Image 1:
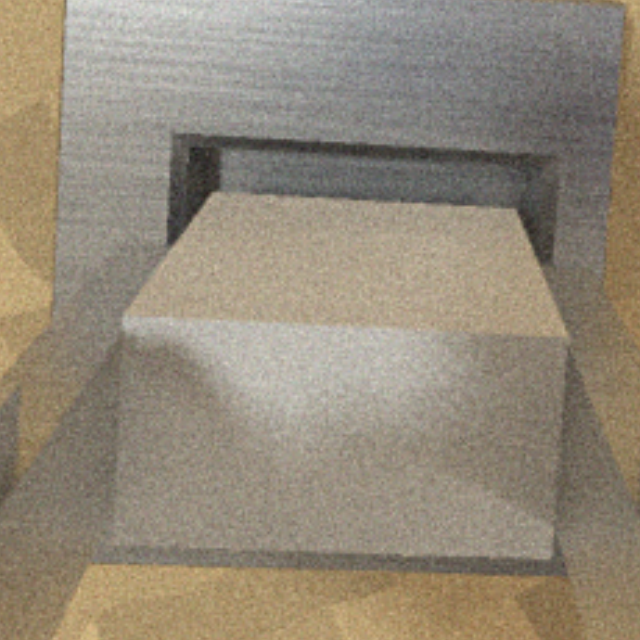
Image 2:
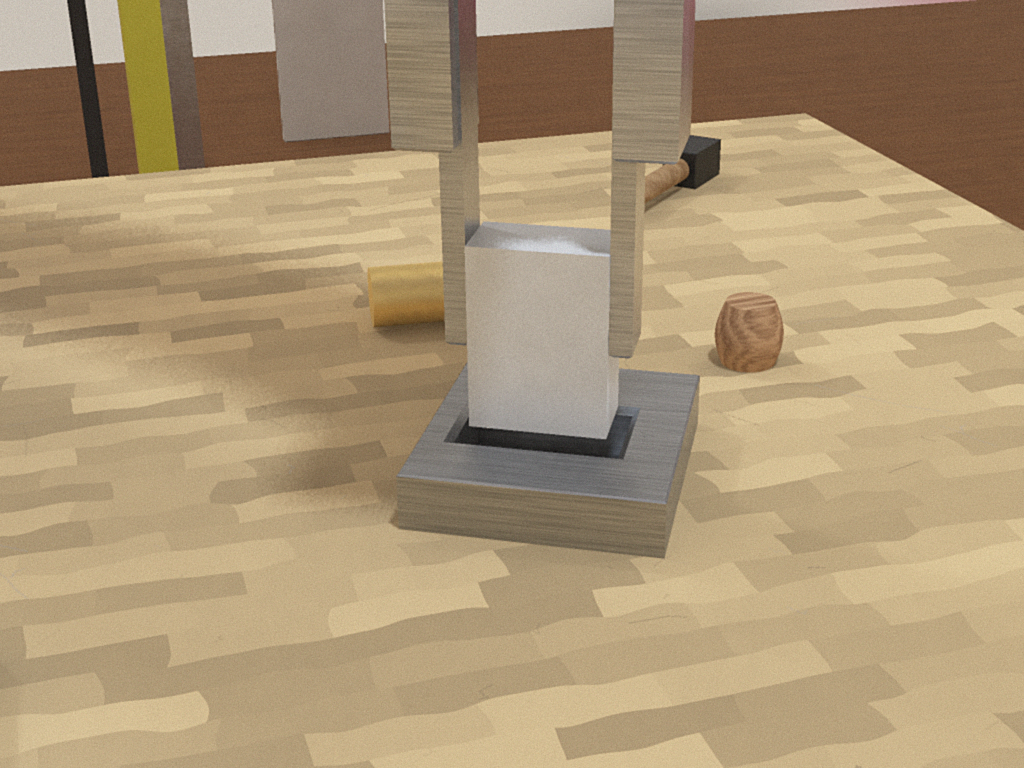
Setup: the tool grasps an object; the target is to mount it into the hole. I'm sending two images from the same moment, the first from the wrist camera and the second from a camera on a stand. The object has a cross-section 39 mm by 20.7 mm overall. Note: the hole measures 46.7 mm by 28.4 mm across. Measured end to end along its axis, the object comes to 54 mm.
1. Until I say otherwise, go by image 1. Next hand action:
It's lined up and straight, so push it straight in.
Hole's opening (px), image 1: (361, 265)
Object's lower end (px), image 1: (360, 278)
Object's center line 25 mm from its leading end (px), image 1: (353, 338)
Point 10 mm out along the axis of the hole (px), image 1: (358, 286)
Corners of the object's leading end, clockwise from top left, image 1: (213, 191), (515, 208), (503, 362), (205, 348)
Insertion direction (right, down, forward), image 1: [-0.08, -0.10, 0.99]
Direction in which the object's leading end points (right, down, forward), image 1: [-0.08, -0.09, 0.99]
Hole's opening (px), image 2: (543, 424)
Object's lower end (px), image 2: (544, 416)
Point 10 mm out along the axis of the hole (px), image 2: (543, 392)
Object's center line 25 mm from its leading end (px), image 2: (544, 335)
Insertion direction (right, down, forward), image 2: [0.01, 0.91, 0.42]
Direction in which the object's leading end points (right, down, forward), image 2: [0.01, 0.90, 0.43]
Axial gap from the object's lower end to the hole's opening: 2.0 mm
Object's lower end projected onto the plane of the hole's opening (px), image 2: (544, 422)
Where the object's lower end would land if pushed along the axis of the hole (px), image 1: (361, 274)

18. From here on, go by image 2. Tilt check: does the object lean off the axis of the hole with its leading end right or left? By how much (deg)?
0 degrees

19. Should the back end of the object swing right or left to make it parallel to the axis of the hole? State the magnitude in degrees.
0 degrees
